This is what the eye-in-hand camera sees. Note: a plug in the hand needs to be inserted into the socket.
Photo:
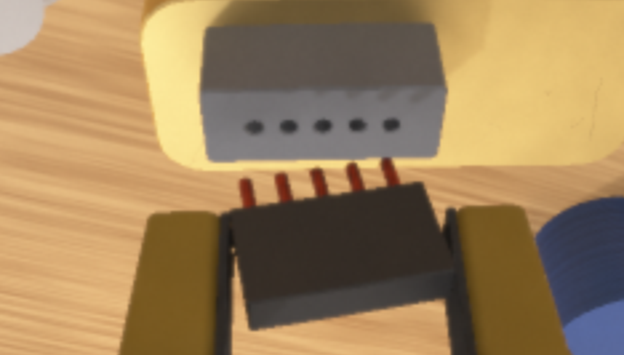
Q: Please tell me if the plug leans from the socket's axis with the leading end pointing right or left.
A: Left
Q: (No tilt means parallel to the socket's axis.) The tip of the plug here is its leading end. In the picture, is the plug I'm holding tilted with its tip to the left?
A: Yes
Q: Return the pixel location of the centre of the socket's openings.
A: (323, 127)
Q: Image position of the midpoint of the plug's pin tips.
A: (316, 172)
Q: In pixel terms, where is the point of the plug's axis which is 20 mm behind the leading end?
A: (347, 281)
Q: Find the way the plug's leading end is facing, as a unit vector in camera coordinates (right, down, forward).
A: [-0.17, -0.73, 0.67]
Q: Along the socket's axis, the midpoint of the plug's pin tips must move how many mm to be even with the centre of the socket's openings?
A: 9 mm
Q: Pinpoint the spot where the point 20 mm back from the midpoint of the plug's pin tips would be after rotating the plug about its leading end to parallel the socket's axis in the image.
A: (321, 291)
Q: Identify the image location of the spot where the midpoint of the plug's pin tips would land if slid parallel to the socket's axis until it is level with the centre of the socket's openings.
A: (314, 125)
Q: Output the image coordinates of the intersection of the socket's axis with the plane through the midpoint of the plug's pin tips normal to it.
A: (325, 173)
